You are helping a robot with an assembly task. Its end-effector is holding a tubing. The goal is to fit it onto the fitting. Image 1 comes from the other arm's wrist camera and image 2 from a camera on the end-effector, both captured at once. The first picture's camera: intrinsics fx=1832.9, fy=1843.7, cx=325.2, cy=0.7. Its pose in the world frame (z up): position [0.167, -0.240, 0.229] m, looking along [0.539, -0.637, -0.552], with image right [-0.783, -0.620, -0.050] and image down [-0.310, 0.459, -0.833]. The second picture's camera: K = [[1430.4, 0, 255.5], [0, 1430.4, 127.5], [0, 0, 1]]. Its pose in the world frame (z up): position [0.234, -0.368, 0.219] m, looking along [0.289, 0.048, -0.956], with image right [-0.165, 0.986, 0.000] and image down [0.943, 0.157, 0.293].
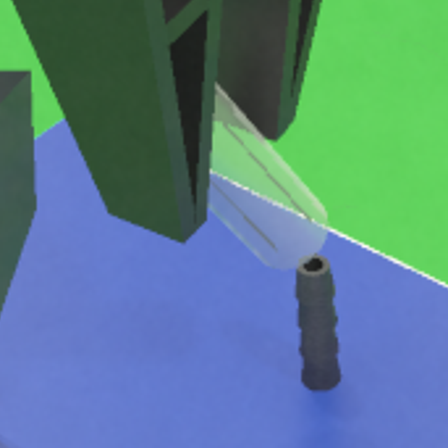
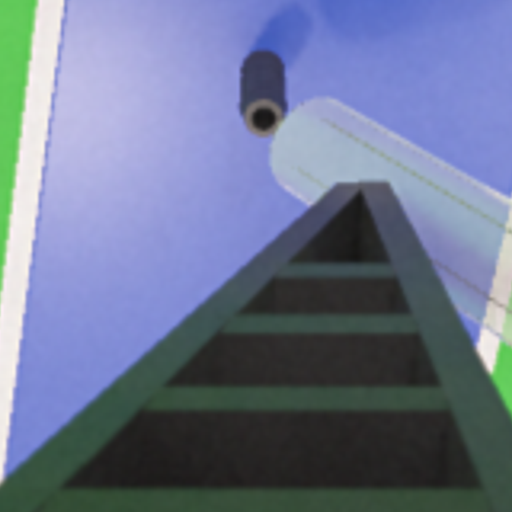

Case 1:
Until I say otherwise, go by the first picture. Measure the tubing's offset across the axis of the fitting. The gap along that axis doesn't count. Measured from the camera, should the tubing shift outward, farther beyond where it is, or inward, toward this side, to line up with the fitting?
Outward
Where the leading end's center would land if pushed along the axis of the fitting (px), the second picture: [309, 118]
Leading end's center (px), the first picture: [290, 231]
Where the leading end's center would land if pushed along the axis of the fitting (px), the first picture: [295, 288]
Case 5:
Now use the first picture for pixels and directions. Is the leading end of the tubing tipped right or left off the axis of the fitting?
Right
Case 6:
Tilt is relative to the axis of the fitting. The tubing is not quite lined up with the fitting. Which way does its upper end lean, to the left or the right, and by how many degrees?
To the left, 19°
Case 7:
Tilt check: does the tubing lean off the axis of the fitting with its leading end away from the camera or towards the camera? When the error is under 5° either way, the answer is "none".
Away
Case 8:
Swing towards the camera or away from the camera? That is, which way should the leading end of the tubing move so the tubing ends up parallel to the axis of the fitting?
Towards
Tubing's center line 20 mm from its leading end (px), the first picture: [219, 155]
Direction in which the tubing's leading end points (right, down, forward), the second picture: [-0.50, -0.33, 0.81]
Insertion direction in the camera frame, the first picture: [0.05, 0.83, 0.55]
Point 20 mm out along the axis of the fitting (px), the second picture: [264, 188]
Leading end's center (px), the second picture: [312, 145]
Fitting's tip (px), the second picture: [263, 118]
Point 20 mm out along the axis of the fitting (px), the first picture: [303, 126]
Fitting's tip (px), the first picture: [313, 264]
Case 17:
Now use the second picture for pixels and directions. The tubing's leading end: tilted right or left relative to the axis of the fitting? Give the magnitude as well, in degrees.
Left, 29°
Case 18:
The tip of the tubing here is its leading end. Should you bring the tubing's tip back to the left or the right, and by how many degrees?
The right, 29°
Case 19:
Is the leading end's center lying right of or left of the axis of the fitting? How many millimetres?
Right, 4.3 mm
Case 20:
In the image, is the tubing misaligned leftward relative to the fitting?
No
